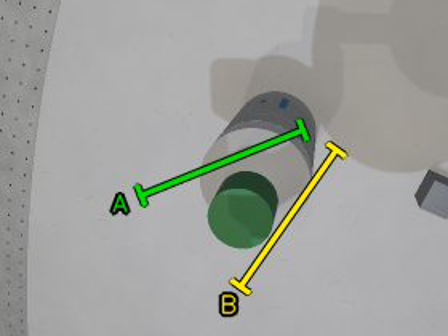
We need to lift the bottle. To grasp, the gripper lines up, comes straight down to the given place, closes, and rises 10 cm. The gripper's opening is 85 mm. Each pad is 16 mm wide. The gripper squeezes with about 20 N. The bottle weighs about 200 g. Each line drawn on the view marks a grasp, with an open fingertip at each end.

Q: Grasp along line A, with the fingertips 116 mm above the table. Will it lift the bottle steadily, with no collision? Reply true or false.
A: false
